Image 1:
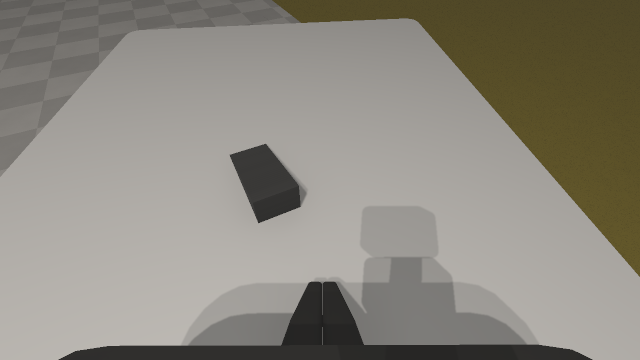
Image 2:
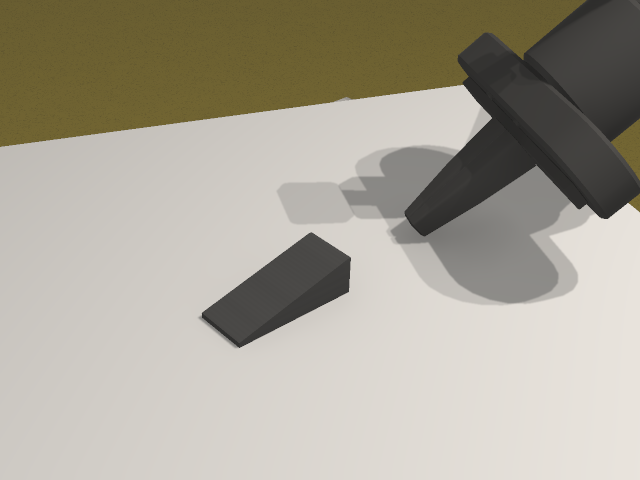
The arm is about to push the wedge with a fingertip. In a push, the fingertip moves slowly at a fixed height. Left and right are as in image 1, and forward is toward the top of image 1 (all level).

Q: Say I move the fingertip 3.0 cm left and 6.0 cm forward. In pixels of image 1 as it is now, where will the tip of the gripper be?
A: (276, 202)

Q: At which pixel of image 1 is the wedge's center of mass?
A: (265, 181)

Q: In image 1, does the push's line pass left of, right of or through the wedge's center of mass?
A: Through it

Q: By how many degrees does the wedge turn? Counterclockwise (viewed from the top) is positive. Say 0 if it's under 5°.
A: 0

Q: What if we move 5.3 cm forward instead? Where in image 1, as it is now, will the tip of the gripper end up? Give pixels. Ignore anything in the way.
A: (321, 210)
